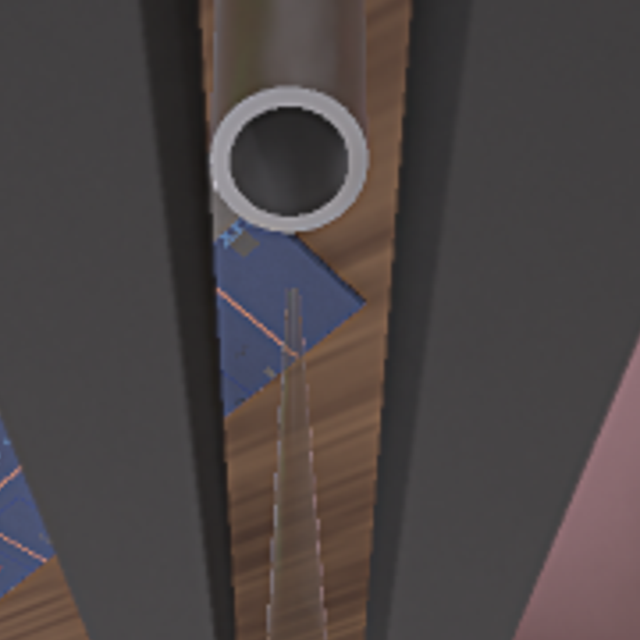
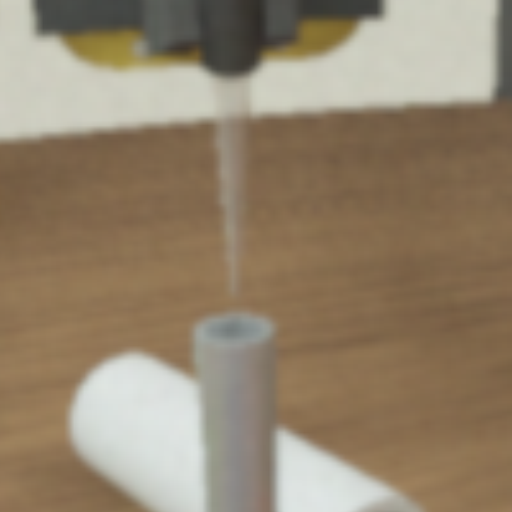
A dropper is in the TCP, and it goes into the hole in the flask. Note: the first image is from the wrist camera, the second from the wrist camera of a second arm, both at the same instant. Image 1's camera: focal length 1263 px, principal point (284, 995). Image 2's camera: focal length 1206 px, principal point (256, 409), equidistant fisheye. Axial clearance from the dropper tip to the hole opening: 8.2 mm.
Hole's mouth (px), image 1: (289, 164)
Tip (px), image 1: (292, 292)
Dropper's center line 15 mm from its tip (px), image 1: (294, 447)
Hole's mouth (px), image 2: (234, 329)
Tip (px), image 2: (236, 297)
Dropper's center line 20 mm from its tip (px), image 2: (234, 187)
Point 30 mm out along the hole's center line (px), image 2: (226, 160)
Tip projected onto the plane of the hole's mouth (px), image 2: (238, 342)
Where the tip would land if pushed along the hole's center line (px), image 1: (293, 222)

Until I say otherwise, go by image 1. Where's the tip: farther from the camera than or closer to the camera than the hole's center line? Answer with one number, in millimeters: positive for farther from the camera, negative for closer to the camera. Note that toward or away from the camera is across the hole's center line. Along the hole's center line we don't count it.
6

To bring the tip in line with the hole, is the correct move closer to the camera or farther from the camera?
Closer

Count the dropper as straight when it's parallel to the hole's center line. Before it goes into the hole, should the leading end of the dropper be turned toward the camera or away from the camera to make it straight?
away

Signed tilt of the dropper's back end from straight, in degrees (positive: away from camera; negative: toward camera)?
+10°

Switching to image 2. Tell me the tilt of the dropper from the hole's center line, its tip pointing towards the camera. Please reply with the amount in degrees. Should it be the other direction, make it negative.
-10

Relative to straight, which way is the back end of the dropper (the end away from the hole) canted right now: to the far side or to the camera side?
Camera side

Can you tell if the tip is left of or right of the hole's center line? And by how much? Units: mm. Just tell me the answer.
1 mm right
